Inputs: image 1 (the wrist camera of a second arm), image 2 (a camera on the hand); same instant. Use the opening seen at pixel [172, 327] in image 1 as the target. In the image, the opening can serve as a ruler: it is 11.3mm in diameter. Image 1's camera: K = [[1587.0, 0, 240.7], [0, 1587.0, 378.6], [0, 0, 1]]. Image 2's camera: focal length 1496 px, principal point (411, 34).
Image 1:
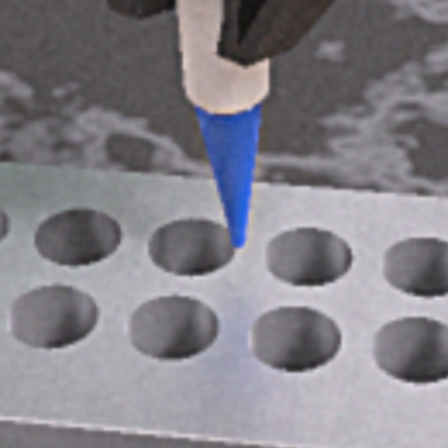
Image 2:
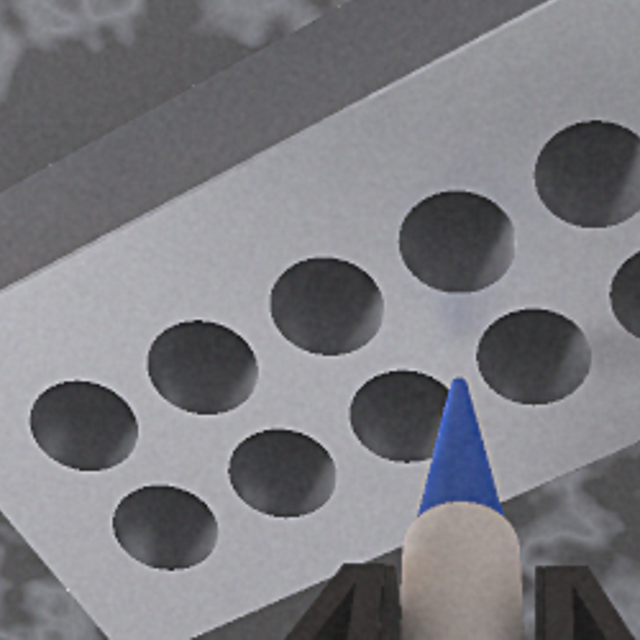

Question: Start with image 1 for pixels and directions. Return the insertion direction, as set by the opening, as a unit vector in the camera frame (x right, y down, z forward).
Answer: [0.01, 0.69, 0.72]

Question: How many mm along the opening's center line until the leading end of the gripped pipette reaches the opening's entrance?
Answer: 4.1 mm

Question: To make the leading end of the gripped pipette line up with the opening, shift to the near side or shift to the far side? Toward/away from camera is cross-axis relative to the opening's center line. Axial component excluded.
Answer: Near side

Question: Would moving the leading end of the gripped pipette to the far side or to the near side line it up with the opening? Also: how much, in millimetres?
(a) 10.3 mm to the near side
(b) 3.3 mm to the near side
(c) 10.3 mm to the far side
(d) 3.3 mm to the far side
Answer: a

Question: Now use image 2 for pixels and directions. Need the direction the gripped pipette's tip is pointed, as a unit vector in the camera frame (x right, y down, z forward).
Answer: [0.02, -0.36, 0.93]

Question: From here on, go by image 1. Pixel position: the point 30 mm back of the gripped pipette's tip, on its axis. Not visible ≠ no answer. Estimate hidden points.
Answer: (223, 37)

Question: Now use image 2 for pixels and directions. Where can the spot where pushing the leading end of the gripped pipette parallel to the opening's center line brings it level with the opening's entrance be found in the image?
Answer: (460, 360)

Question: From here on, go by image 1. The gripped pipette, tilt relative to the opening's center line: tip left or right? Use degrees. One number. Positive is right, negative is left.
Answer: +2

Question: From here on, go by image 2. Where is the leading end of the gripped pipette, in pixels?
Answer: (459, 384)

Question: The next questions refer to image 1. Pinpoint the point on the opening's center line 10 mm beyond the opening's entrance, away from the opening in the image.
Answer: (169, 265)

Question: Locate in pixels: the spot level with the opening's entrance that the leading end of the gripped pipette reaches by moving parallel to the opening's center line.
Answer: (239, 267)

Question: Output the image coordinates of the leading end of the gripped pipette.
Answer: (238, 243)

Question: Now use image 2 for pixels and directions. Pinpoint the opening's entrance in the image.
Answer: (457, 242)

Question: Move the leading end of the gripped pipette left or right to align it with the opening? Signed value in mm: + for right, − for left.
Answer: -0.9

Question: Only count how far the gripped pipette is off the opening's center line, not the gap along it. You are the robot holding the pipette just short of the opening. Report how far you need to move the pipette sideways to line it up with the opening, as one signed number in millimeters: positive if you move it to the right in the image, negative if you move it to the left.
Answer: -0.9 mm
